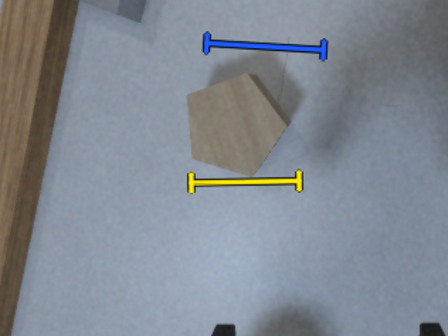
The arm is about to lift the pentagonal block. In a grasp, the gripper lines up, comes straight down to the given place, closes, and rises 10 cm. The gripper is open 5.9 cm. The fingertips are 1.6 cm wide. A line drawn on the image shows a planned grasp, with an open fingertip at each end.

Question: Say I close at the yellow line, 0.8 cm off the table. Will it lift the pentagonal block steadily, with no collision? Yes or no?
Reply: No
